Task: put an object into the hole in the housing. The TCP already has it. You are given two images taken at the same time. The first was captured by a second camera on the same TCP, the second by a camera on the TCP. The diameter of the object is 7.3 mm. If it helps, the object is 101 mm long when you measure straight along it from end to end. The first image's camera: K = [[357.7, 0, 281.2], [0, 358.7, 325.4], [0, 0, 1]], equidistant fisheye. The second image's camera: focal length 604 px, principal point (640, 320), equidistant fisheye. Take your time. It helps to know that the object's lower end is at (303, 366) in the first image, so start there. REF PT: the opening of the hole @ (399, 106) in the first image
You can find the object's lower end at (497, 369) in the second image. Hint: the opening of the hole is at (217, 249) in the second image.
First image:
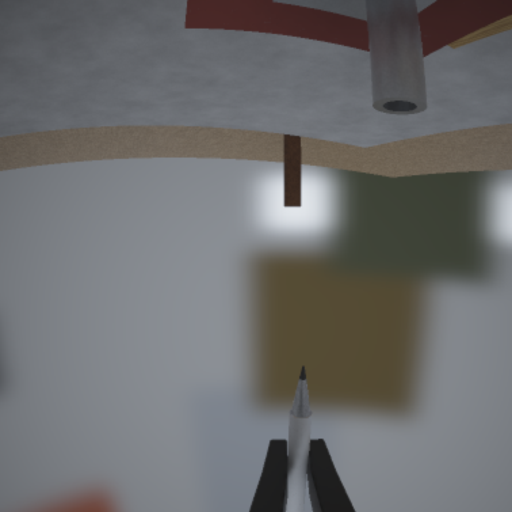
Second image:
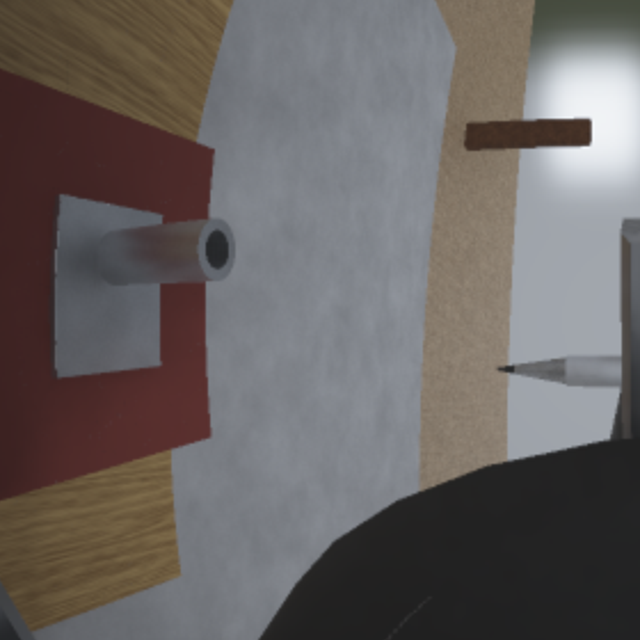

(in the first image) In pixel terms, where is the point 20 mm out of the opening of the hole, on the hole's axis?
(401, 167)
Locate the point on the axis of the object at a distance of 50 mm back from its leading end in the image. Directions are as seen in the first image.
(295, 488)
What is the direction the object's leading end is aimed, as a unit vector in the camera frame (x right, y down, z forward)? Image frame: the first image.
[0.03, -0.95, -0.30]
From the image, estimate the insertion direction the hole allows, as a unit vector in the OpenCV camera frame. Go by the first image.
[0.00, -0.96, -0.27]
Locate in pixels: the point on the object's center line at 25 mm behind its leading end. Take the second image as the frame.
(604, 371)
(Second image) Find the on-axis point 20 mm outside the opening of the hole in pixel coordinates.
(273, 245)
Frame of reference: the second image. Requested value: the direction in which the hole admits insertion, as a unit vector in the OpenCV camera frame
[-1.00, 0.00, 0.00]
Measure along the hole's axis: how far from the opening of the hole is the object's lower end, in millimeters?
80.4 mm
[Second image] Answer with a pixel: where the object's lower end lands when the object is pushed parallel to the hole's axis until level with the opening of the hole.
(223, 361)
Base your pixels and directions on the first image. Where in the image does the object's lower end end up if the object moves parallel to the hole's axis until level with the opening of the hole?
(304, 92)
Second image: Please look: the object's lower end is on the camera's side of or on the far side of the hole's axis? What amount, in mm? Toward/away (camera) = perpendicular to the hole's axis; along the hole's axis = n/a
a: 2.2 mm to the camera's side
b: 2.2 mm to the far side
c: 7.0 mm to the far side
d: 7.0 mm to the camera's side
b
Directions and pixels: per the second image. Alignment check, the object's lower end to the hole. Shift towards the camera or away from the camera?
Towards
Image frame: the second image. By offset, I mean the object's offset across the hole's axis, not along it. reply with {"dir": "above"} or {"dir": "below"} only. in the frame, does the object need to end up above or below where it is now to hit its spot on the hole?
{"dir": "above"}
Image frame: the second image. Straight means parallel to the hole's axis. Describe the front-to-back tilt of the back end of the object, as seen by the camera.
Leaning away from the camera
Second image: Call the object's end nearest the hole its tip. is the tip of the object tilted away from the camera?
no
